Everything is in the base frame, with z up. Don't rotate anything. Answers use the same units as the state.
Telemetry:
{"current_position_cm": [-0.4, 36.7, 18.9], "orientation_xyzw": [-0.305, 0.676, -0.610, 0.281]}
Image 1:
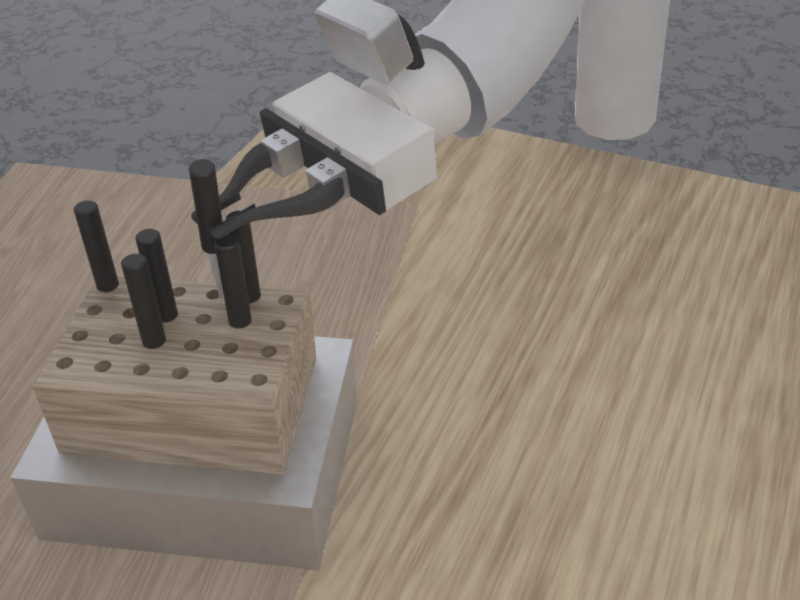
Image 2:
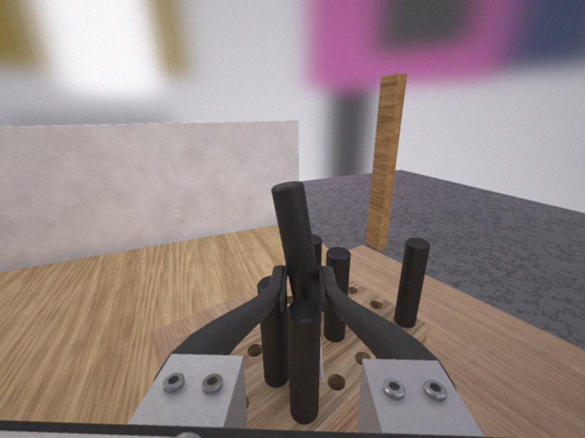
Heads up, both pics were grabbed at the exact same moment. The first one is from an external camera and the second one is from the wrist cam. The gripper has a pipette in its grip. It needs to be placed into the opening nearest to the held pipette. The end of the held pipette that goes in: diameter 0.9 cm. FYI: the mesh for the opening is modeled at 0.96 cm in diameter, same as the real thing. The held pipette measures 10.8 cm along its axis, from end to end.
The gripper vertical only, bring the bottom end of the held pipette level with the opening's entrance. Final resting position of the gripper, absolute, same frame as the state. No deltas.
[-0.4, 36.7, 18.8]

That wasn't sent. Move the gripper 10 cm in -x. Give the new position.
[-10.4, 36.7, 18.9]
